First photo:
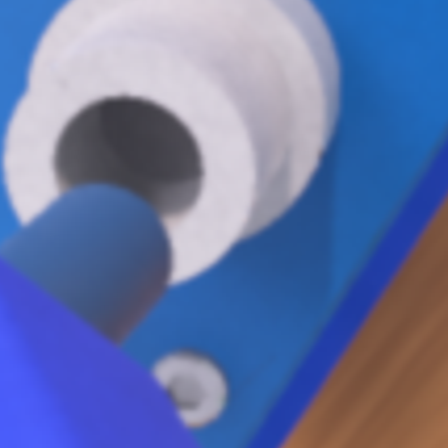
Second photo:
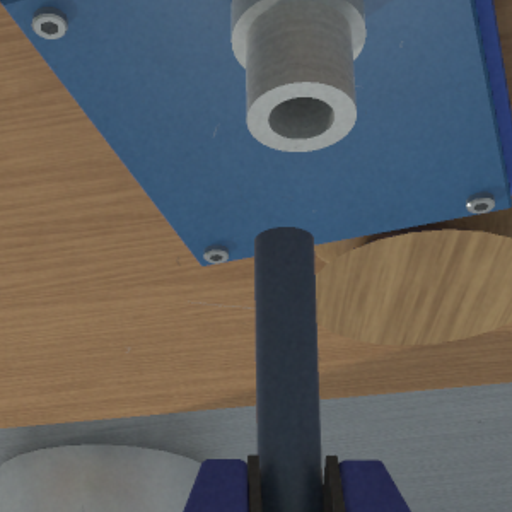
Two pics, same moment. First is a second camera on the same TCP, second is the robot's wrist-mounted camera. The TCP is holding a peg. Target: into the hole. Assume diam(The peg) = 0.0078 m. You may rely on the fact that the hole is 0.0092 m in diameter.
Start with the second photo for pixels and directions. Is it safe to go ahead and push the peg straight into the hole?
No. Tilt the peg's back end 4° toward the camera, pivoting on its tip. Shift the peg 2.9 mm right and 1.3 mm away from the camera. Then guide it straight in.
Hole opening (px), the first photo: [127, 168]
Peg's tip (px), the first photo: [101, 255]
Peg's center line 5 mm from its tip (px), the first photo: [76, 279]
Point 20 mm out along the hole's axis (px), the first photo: [48, 271]
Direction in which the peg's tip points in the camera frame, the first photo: [0.41, -0.23, 0.88]
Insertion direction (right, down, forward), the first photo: [0.37, -0.28, 0.89]
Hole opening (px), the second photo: [301, 118]
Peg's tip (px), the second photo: [283, 241]
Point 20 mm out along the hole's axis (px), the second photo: [306, 244]
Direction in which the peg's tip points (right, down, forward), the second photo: [0.01, -0.95, 0.32]
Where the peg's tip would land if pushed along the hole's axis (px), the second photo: [280, 114]
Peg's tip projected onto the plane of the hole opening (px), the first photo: [176, 152]
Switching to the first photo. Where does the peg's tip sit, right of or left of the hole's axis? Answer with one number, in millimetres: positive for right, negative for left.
+2.8
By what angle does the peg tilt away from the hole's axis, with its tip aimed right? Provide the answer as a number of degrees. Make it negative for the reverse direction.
+3
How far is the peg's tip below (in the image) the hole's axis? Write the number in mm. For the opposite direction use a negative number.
-1.3
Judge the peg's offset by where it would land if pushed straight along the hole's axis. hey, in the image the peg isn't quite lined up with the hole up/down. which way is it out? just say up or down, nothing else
up
